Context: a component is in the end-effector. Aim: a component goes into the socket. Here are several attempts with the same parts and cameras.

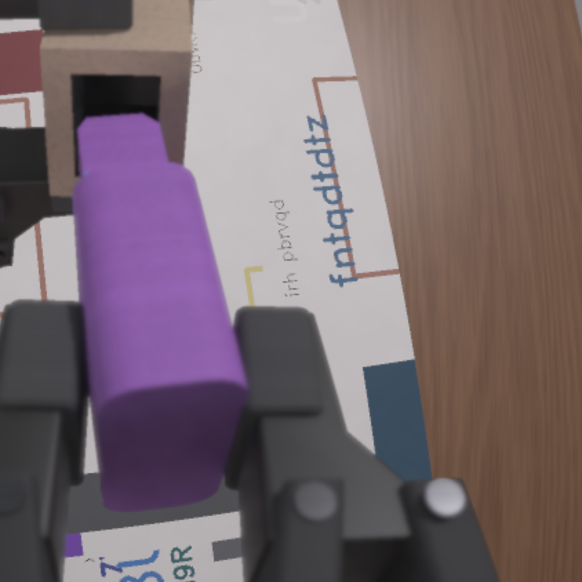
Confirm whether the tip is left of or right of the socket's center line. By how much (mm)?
0 mm
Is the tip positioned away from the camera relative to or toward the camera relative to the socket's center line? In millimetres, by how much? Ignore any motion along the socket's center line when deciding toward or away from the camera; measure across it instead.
0 mm
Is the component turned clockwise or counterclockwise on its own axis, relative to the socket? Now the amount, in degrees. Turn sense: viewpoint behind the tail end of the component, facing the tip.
0°
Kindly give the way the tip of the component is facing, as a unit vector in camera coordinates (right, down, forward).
[-0.14, -0.79, 0.60]

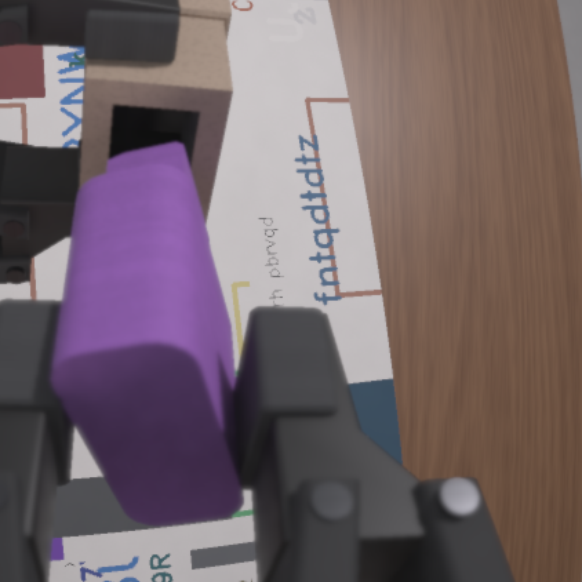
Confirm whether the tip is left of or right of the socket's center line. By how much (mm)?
Right, 2 mm
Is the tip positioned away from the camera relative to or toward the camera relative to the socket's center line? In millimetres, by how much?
Away, 1 mm
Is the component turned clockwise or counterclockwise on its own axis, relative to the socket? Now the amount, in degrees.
Counterclockwise, 20°
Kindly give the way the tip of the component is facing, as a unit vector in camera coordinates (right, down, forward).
[0.02, -0.68, 0.74]

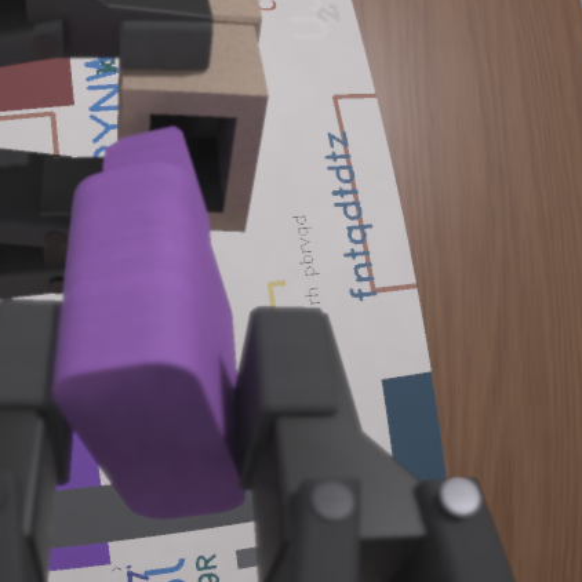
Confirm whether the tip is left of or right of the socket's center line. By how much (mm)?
Left, 5 mm
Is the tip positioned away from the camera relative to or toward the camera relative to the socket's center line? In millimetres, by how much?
Toward, 4 mm
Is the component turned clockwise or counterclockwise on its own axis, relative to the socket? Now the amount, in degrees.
Counterclockwise, 18°
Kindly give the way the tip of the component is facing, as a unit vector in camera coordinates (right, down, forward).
[0.01, -0.74, 0.68]

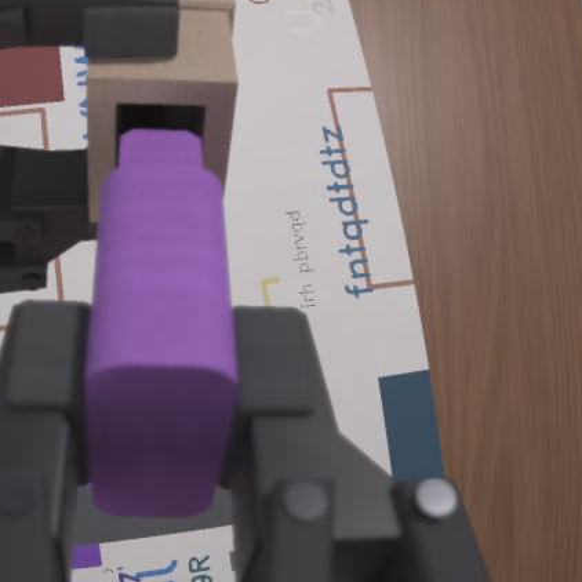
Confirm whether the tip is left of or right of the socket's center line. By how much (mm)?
0 mm
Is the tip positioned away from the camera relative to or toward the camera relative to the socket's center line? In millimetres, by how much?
0 mm
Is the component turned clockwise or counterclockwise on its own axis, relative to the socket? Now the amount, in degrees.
0°
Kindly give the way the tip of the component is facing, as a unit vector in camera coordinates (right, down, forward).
[0.01, -0.74, 0.67]

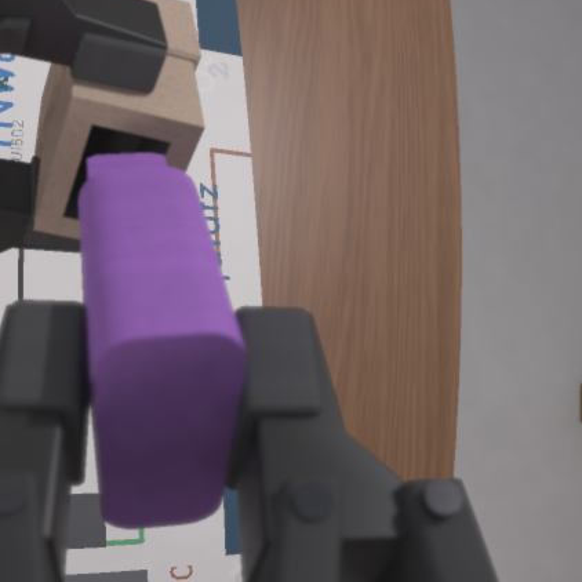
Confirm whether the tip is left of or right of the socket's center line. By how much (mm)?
Right, 1 mm
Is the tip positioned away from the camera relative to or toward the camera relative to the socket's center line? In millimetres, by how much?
Toward, 5 mm
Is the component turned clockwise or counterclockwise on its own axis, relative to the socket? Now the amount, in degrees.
Counterclockwise, 16°
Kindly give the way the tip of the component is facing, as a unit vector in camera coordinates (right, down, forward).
[-0.12, -0.64, 0.76]

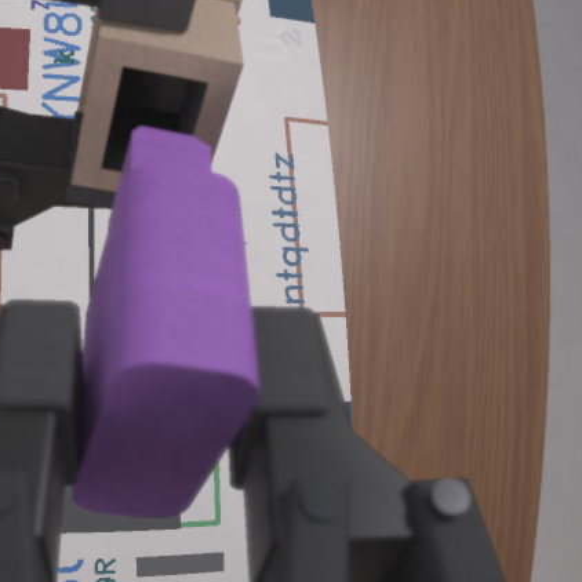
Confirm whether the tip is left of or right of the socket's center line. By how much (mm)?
Right, 1 mm
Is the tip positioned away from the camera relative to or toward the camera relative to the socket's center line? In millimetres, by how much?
Away, 3 mm
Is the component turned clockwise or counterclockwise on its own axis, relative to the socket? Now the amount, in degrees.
Clockwise, 1°
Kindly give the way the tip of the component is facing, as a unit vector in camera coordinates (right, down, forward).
[0.01, -0.74, 0.67]

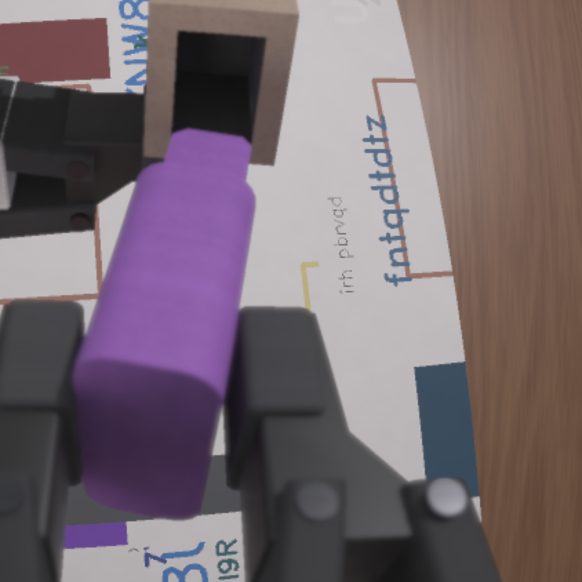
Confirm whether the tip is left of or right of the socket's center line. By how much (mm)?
Left, 1 mm
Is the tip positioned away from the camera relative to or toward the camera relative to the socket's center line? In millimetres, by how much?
Away, 9 mm
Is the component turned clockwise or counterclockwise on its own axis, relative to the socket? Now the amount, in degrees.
0°
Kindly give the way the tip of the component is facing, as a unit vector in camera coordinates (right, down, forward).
[0.21, -0.73, 0.65]

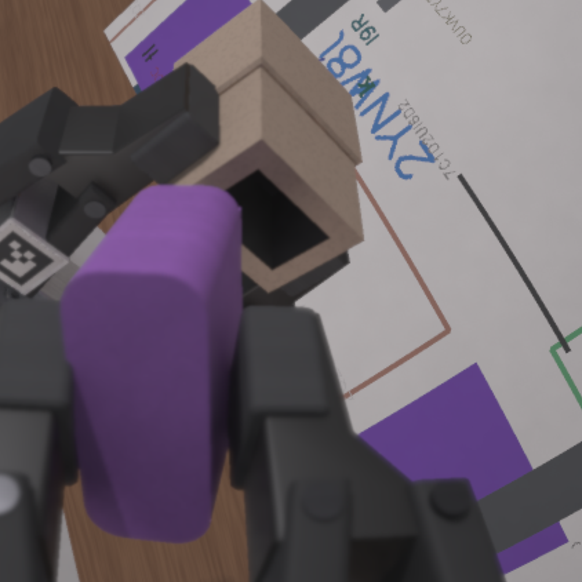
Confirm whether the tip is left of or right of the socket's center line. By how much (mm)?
Left, 11 mm
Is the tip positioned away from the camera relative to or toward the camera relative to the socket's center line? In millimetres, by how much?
Toward, 3 mm
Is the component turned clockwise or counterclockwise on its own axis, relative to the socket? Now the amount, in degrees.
Clockwise, 38°
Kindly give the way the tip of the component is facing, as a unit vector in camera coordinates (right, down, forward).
[0.22, -0.39, 0.89]
